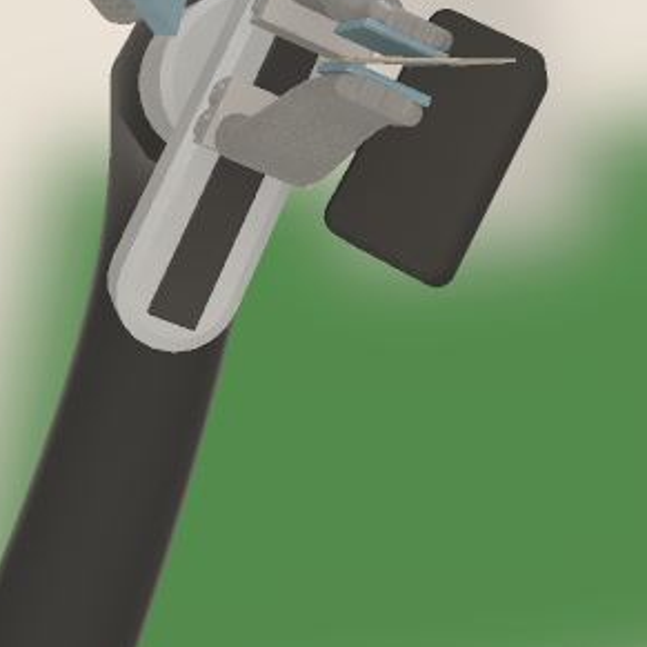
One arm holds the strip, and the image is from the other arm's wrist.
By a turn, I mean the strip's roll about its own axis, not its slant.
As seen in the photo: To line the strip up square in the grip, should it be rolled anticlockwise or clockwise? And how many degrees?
clockwise, 23°

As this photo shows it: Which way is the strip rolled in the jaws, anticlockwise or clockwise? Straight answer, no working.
anticlockwise
